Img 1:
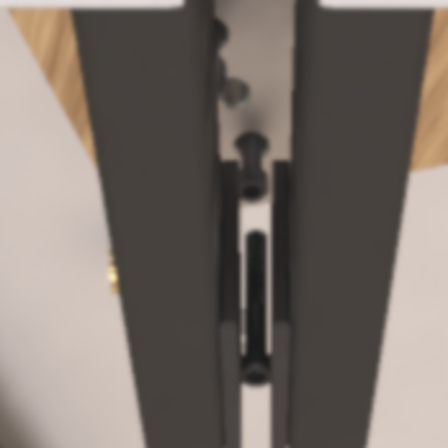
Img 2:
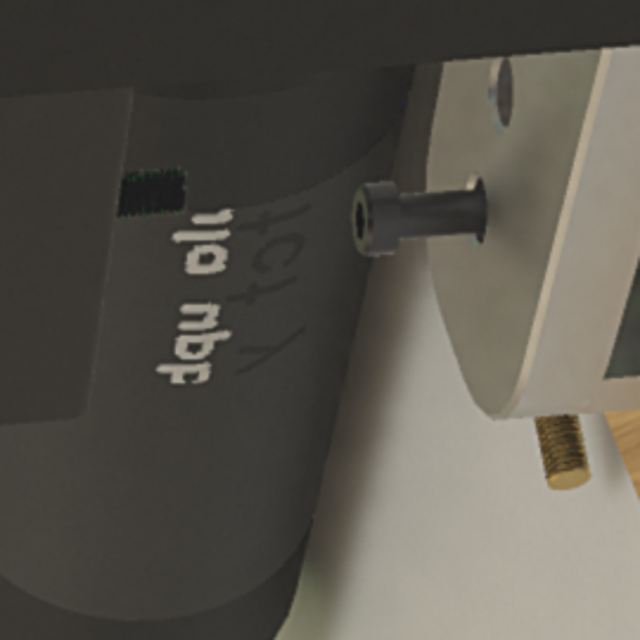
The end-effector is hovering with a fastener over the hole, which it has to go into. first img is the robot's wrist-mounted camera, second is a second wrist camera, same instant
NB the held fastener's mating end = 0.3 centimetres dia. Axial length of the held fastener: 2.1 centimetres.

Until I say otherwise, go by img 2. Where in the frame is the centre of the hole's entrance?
[500, 92]
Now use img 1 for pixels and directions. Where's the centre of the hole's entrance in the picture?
[231, 93]
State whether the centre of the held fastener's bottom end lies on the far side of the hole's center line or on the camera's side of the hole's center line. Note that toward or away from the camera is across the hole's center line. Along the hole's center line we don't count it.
far side
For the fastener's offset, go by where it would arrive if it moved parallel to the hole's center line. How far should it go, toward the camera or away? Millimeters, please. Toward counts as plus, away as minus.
+2.9 mm
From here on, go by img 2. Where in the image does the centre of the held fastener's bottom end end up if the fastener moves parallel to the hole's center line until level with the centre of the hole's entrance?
[498, 164]
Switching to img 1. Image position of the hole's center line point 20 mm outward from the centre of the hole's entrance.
[230, 217]
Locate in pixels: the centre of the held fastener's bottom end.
[256, 236]
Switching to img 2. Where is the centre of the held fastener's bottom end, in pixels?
[184, 190]
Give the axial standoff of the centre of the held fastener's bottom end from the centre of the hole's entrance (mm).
20.4
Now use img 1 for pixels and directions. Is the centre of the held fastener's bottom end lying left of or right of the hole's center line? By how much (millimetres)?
3.2 mm right
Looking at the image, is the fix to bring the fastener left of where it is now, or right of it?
The fix is to bring it left.
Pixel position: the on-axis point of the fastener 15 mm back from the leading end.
[256, 336]
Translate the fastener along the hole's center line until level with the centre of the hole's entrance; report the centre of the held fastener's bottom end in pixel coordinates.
[256, 111]
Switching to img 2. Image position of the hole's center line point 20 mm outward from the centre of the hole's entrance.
[188, 118]
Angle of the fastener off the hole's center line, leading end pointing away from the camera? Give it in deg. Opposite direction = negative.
0
